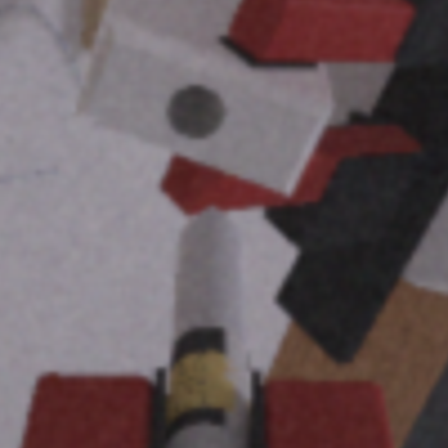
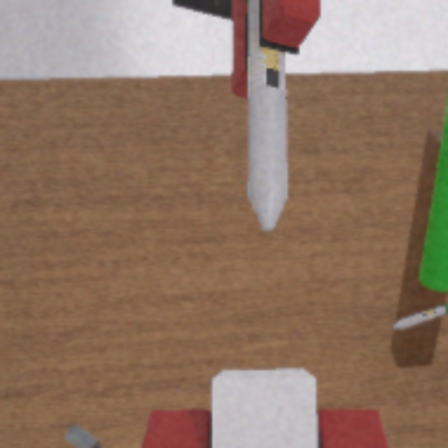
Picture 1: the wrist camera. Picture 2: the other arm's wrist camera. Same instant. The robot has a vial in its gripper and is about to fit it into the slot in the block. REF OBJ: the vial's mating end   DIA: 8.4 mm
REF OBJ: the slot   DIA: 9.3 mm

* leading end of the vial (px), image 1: (211, 213)
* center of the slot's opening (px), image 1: (195, 112)
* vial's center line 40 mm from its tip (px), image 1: (208, 408)
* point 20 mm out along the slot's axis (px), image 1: (192, 171)
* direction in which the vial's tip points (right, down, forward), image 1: [0.04, -0.43, 0.90]
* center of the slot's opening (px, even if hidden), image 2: (265, 383)
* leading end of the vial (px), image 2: (268, 229)
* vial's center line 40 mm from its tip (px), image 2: (266, 66)
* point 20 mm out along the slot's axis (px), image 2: (264, 287)
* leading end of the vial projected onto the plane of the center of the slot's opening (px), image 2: (269, 381)
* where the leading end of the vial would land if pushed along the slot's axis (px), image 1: (214, 113)
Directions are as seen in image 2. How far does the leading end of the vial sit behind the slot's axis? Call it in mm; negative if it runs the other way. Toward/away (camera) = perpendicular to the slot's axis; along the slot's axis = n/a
-3
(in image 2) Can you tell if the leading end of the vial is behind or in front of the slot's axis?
in front
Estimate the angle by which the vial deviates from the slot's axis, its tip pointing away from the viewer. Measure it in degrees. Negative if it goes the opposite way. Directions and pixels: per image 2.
0
